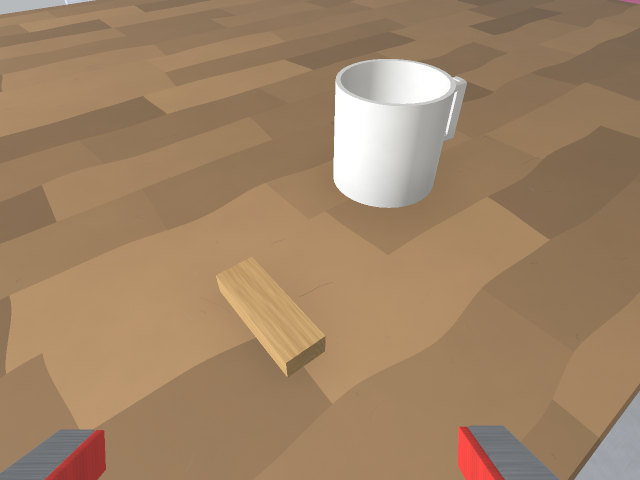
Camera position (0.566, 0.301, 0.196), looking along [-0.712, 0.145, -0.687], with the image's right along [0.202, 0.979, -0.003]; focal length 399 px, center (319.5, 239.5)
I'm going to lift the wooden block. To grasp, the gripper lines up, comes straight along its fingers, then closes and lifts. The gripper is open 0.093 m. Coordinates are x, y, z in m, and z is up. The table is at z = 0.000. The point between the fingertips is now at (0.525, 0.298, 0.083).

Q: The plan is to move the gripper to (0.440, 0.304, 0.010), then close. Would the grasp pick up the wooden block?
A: Yes.
